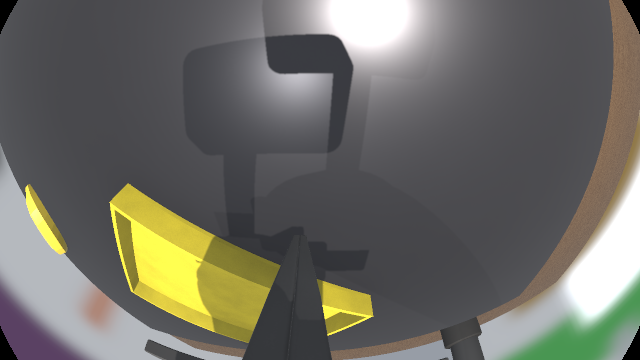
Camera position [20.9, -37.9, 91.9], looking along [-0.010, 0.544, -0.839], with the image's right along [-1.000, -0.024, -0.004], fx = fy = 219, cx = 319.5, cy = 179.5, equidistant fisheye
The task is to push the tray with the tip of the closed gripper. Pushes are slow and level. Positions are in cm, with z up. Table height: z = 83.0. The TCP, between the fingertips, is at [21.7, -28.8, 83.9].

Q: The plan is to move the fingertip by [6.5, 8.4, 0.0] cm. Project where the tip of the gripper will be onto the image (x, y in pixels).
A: [231, 296]

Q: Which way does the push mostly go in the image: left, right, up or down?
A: left

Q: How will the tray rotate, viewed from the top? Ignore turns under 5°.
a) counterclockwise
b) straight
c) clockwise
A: b

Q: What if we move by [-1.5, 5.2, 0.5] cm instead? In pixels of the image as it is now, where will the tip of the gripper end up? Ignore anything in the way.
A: [324, 292]

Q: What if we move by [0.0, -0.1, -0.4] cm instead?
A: [301, 233]
